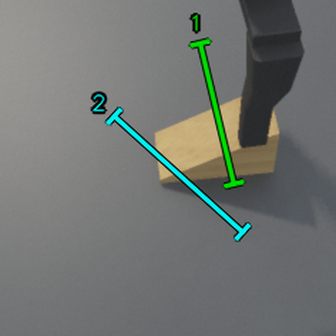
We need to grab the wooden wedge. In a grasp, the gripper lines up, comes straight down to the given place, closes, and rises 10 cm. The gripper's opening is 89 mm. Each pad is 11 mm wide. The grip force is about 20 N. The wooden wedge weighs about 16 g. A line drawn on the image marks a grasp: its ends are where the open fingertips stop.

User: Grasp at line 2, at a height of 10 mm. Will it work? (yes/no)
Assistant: no
